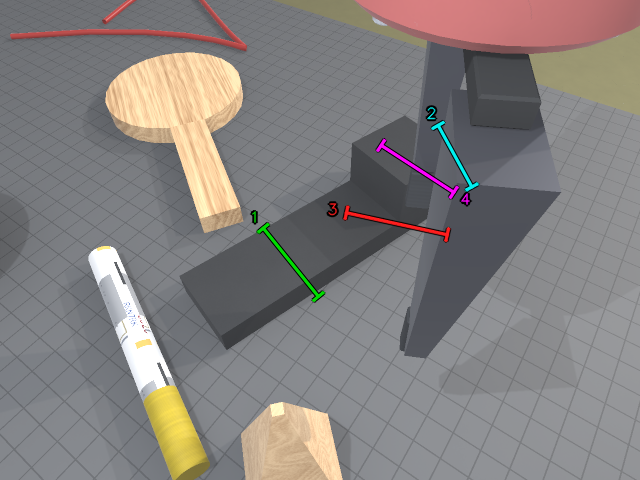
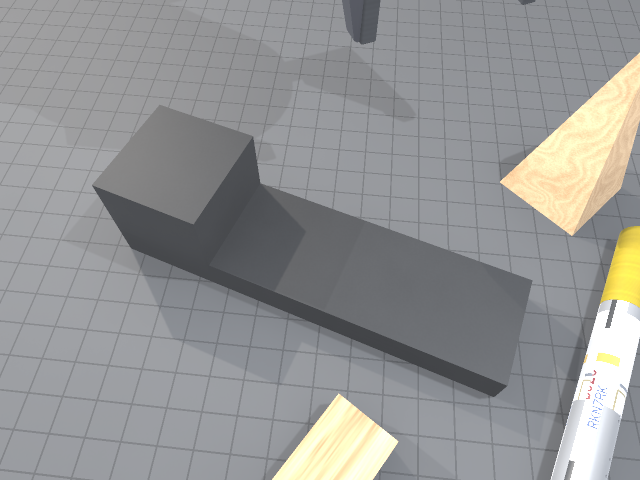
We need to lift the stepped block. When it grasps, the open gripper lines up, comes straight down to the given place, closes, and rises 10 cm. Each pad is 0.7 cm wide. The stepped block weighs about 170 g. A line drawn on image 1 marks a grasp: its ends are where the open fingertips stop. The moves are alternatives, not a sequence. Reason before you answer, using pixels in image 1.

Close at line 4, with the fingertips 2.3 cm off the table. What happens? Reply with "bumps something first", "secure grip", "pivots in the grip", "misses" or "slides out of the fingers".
Open fingertips: [381, 145] and [453, 192]
Way in: clear.
The fingers overlap it by 2.4 cm from their tips.
Width at the pads: 4.6 cm
Once gripped, the pads press on it head-on.
Weight: about 170 g
Center of mass: [350, 214], 5.5 cm horizontally from the middle of where it's gripped
The pads can hold that.
Answer: secure grip

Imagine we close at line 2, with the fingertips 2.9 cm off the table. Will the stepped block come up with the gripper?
Open fingertips: [438, 125] and [471, 186]
Way in: clear.
Between the pads: nothing. They close 0.4 cm to the side of it.
Answer: No.
